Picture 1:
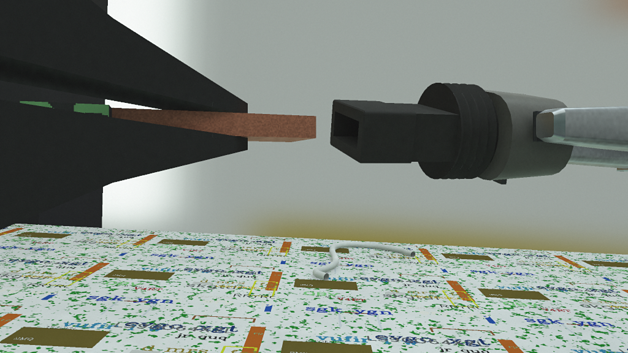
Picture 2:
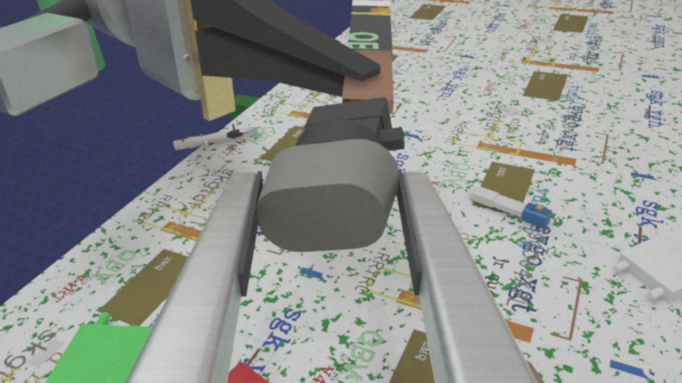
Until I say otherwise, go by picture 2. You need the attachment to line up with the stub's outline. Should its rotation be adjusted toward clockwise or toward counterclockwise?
It should be adjusted toward clockwise.
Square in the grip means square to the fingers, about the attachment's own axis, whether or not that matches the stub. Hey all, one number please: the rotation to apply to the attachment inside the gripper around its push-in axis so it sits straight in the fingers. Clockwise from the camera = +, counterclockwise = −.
13°
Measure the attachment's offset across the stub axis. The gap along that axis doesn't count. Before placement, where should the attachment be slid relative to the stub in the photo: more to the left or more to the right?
It should be slid more to the right.
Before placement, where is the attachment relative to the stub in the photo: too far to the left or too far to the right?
It's too far to the left.
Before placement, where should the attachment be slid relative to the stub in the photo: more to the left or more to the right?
It should be slid more to the right.
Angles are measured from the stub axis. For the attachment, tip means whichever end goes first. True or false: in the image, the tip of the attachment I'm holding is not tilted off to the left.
True
